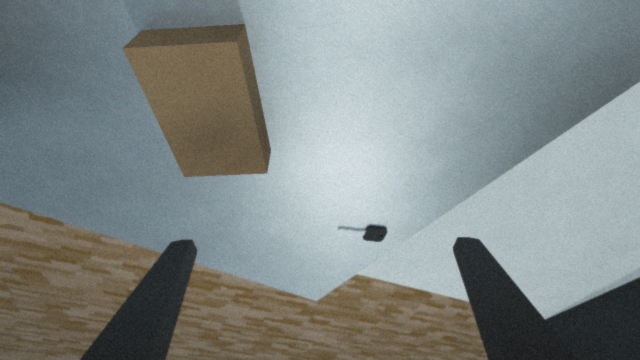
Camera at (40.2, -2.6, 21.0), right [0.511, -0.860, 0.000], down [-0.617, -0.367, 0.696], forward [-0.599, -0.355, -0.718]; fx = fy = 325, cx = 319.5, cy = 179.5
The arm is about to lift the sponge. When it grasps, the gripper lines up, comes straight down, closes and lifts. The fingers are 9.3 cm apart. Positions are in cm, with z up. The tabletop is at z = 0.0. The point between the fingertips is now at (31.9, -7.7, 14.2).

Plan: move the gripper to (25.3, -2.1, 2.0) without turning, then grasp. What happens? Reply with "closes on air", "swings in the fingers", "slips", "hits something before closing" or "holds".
holds

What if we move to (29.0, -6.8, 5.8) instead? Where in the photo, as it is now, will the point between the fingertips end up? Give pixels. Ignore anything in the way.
(284, 143)

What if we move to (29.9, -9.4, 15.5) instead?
(335, 312)

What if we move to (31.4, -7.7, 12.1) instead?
(317, 207)

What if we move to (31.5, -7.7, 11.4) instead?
(319, 193)

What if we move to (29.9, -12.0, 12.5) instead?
(379, 260)

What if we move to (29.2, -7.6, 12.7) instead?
(290, 246)

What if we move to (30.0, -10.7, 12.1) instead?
(356, 245)
